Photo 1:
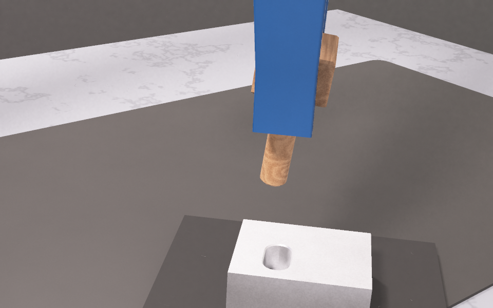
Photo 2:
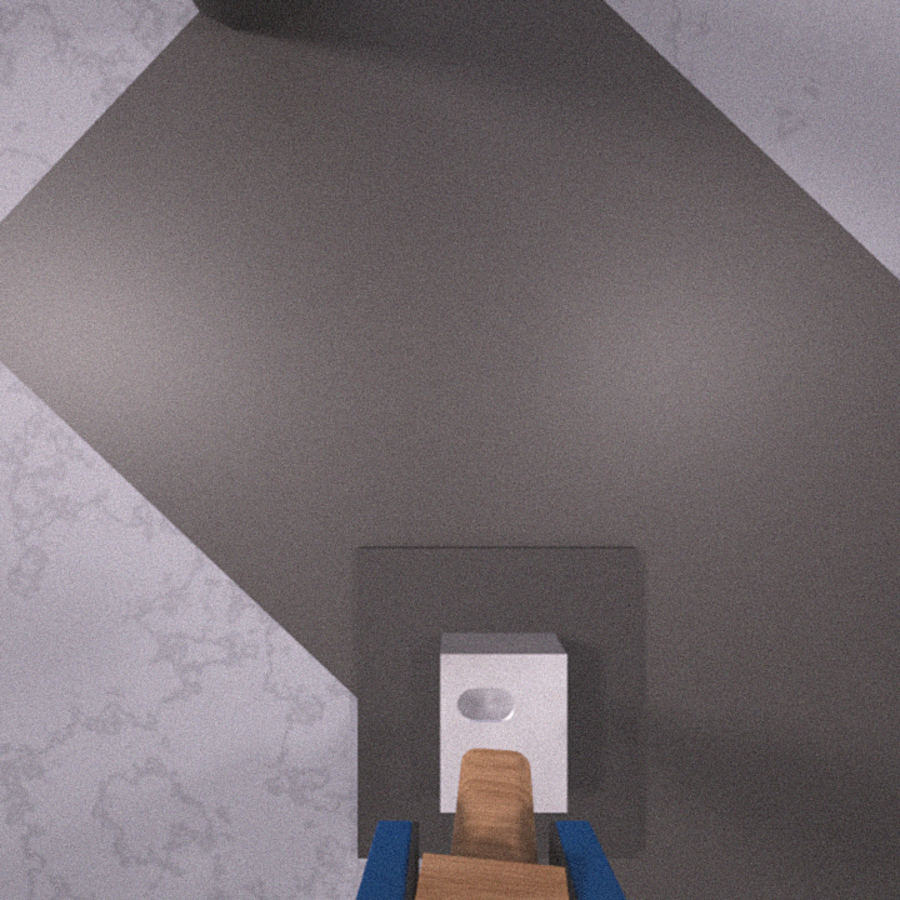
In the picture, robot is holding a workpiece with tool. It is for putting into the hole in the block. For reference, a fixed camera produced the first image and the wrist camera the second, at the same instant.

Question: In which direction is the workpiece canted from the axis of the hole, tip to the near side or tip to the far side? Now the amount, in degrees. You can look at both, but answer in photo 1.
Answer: 7 degrees to the far side
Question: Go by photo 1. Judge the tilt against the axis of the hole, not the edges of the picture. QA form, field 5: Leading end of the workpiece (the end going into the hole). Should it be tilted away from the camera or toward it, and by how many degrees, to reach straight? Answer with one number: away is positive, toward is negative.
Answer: -7°
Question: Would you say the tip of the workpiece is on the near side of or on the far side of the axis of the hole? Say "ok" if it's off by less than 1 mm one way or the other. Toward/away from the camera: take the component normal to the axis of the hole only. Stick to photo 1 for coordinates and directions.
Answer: ok
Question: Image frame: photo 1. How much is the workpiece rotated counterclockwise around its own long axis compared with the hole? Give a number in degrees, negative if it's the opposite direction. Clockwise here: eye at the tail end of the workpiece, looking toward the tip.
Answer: 0
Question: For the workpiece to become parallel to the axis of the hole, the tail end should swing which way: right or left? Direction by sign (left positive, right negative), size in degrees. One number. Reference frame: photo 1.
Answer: 6
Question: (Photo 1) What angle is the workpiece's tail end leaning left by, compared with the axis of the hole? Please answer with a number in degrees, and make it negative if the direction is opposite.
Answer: -6
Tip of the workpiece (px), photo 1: (274, 174)
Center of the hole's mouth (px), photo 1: (277, 256)
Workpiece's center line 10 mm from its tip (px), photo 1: (278, 154)
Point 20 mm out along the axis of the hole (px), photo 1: (280, 216)
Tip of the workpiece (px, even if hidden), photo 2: (495, 763)
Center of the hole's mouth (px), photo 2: (486, 705)
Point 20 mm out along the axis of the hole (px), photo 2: (490, 737)
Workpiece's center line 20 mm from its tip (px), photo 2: (494, 823)
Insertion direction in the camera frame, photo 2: [0.00, 0.00, 1.00]
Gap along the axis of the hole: 40 mm
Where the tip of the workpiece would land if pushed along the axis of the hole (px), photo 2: (485, 694)
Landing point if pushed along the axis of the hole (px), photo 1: (268, 255)
